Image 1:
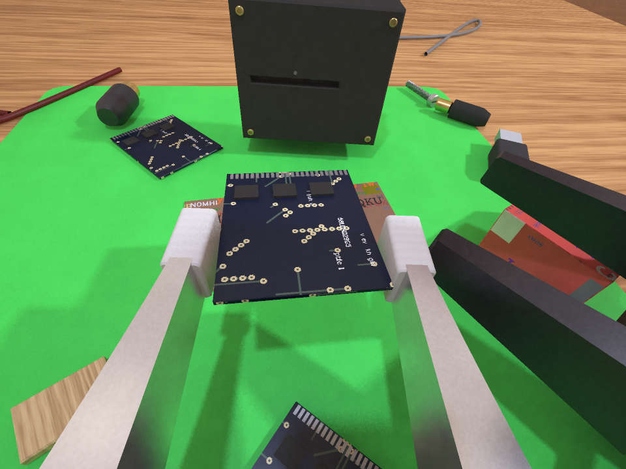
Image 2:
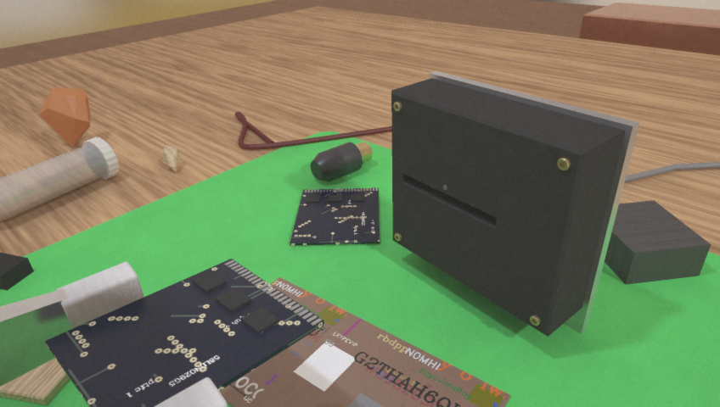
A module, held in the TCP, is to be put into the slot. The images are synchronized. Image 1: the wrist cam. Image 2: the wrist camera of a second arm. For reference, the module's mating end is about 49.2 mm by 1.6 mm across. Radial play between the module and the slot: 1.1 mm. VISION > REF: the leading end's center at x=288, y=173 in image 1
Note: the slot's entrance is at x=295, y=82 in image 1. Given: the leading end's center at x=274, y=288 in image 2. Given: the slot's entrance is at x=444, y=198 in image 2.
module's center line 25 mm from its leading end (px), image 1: x=294, y=211
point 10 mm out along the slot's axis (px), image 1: x=294, y=90
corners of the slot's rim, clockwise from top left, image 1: x=250, y=76, x=339, y=82, x=338, y=88, x=250, y=82
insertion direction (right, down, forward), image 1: [0.00, -0.75, 0.66]
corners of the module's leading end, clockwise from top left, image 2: x=232, y=258, x=323, y=319, x=323, y=323, x=233, y=262
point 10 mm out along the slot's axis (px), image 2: x=428, y=206
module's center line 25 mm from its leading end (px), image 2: x=207, y=323
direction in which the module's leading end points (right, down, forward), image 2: [0.69, -0.31, 0.66]
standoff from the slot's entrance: 83 mm
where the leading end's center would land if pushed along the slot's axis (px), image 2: x=445, y=202
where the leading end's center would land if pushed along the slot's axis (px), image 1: x=296, y=85
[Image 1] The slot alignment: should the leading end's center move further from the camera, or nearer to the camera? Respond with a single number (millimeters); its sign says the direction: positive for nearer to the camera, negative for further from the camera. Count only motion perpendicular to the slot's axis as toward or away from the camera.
+2
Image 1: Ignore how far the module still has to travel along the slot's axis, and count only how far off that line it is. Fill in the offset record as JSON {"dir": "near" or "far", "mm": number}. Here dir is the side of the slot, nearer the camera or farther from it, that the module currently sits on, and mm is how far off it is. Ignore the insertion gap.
{"dir": "far", "mm": 2}
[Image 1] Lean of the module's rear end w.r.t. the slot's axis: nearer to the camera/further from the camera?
nearer
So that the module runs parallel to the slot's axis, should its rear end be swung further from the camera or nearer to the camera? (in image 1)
further
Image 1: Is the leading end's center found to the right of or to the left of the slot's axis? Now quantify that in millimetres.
1 mm right
